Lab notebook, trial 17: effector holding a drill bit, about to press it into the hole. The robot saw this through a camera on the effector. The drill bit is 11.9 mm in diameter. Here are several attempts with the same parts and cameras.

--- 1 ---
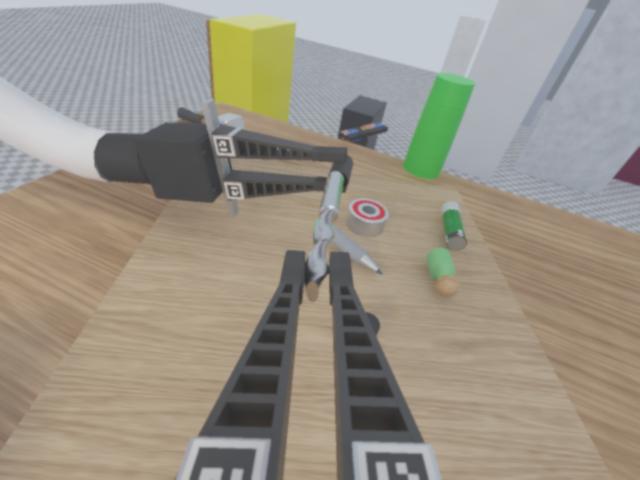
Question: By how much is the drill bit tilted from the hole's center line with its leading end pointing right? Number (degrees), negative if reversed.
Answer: -3

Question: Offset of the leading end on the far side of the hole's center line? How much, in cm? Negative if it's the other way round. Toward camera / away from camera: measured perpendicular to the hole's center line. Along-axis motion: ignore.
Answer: -0.7

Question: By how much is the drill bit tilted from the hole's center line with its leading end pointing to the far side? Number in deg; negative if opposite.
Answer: 4

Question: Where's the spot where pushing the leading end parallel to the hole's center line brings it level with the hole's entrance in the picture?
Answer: [337, 171]

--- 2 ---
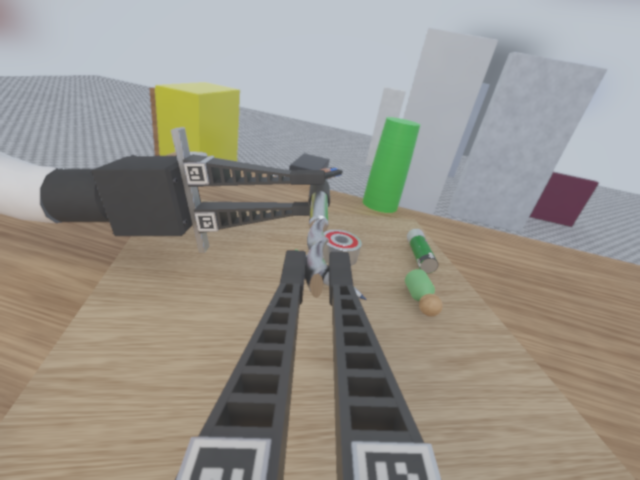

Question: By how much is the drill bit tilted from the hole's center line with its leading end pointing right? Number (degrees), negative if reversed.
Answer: 0

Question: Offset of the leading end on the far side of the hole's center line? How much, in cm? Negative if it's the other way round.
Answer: -0.3

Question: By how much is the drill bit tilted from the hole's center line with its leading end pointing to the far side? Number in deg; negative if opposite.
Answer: 3

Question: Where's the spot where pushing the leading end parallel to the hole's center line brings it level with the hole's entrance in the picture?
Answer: [319, 197]

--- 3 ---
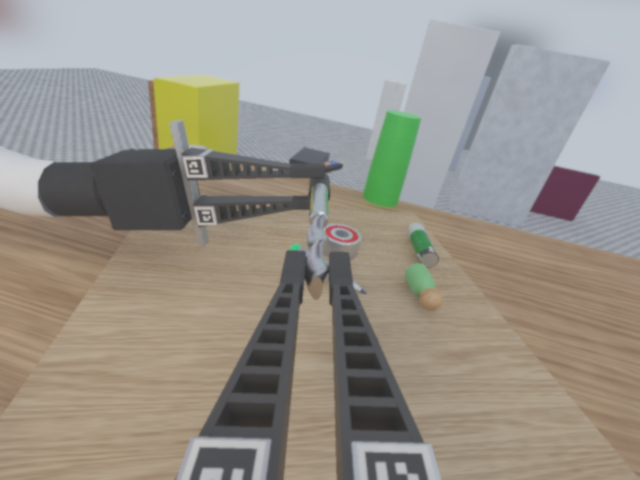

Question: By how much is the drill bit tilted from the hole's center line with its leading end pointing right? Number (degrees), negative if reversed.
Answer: 0

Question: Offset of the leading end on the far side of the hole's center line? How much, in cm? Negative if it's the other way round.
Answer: -0.4

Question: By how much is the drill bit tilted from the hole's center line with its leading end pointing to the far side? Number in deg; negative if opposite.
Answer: 0

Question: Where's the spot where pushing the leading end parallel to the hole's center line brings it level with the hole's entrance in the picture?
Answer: [319, 189]

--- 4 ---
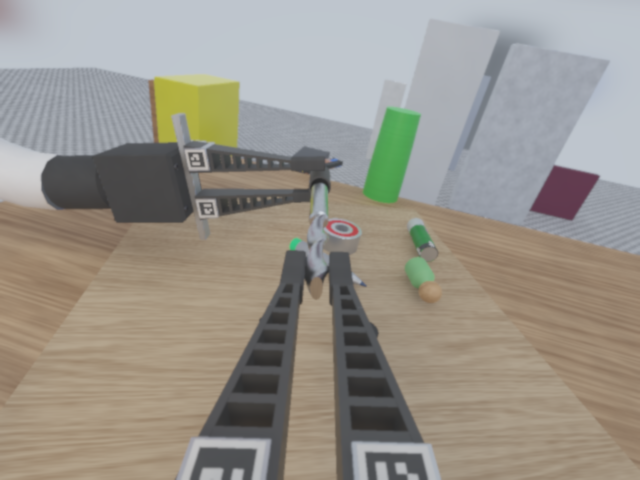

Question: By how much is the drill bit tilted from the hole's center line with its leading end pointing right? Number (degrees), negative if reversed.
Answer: 0

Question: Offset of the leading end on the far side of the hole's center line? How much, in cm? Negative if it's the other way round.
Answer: 0.0

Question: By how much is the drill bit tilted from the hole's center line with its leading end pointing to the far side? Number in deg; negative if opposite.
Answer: 0

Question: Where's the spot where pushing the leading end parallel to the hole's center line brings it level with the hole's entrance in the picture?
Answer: [319, 187]

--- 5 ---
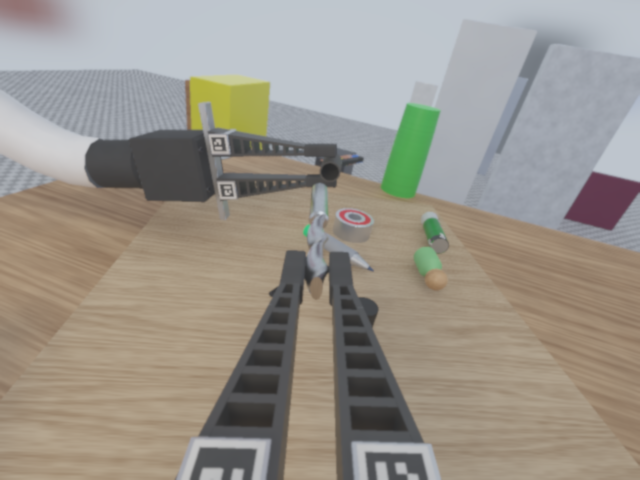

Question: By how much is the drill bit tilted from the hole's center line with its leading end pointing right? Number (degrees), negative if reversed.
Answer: -5

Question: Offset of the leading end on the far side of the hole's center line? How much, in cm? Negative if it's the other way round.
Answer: 0.7

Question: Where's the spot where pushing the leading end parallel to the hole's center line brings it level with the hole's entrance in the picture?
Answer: [323, 178]

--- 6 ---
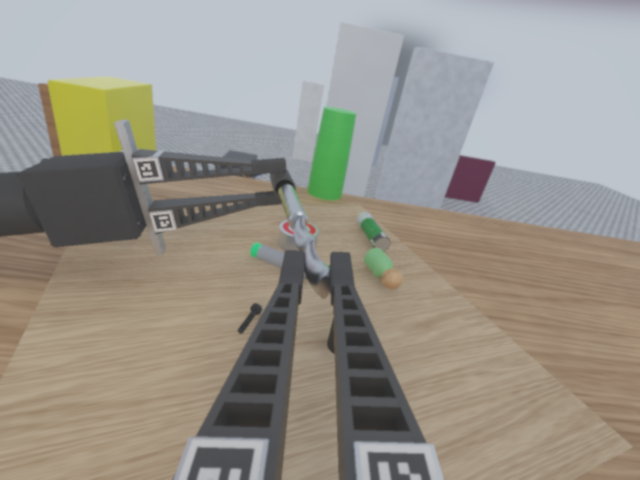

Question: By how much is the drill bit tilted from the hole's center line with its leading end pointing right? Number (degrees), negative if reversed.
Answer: 0

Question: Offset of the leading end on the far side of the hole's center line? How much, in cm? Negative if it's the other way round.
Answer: -0.1

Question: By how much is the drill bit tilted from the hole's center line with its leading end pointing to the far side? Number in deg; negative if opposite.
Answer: 0

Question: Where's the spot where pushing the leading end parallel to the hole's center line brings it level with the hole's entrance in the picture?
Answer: [284, 187]
